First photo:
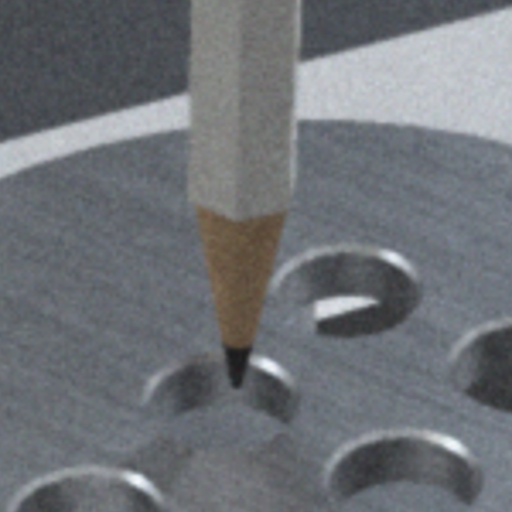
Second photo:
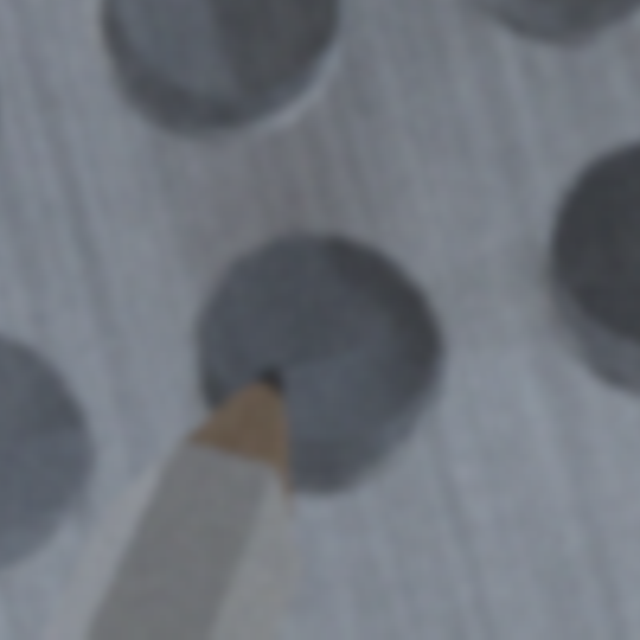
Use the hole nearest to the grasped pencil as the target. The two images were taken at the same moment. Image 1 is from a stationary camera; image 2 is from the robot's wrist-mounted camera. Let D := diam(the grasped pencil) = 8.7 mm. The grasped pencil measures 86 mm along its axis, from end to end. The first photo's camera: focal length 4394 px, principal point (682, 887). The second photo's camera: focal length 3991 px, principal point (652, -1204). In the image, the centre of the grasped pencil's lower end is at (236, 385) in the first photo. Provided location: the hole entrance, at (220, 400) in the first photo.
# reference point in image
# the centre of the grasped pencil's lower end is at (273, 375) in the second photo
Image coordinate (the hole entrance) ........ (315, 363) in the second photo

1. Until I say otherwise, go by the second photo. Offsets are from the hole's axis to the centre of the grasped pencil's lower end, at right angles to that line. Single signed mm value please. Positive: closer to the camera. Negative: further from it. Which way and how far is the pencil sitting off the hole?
-0.9
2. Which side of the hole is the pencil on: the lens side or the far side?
the far side
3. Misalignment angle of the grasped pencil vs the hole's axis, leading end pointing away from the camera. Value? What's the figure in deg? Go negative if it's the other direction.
0.1
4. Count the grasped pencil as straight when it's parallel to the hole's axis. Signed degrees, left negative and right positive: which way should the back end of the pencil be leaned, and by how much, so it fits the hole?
+3.6°
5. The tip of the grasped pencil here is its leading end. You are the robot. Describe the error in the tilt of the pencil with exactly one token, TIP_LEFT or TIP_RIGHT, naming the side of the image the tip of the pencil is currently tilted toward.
TIP_RIGHT
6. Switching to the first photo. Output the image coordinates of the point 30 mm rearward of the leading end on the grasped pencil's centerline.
(245, 53)
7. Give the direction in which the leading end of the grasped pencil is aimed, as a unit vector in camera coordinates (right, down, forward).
[-0.09, 0.73, 0.68]
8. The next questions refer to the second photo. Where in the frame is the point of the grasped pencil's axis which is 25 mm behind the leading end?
(174, 610)
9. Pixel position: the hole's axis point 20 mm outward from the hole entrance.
(272, 553)
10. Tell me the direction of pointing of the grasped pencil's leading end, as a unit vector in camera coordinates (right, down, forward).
[0.07, 0.02, 1.00]
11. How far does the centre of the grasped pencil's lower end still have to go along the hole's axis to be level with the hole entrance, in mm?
0.2 mm
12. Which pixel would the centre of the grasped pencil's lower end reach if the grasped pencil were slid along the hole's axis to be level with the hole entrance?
(274, 373)
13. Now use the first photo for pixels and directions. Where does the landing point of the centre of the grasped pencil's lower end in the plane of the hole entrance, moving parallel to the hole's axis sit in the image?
(236, 387)
